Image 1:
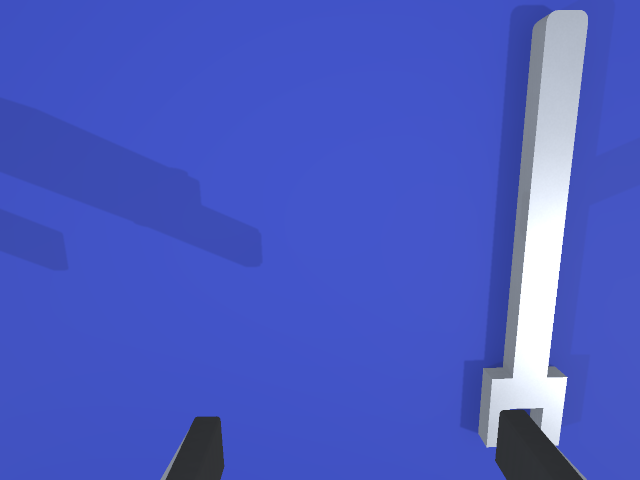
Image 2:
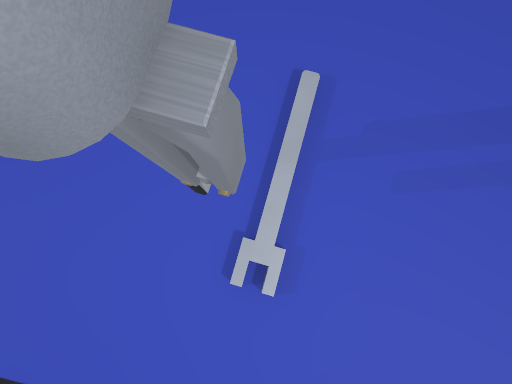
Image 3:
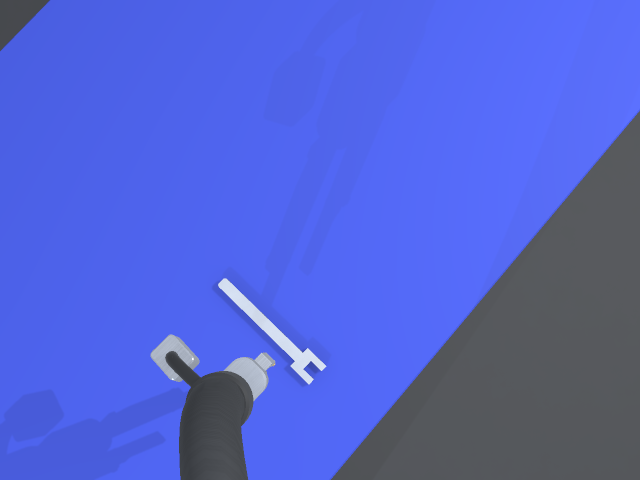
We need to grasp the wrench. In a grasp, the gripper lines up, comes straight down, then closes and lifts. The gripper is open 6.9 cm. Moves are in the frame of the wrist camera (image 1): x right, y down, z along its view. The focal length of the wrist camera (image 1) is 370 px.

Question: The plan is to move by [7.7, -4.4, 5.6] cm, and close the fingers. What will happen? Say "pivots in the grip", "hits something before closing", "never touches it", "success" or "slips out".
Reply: success

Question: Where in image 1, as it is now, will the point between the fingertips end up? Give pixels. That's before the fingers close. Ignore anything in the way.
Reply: [535, 255]

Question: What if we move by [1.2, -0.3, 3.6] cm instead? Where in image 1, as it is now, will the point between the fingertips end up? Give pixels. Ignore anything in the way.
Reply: [384, 373]
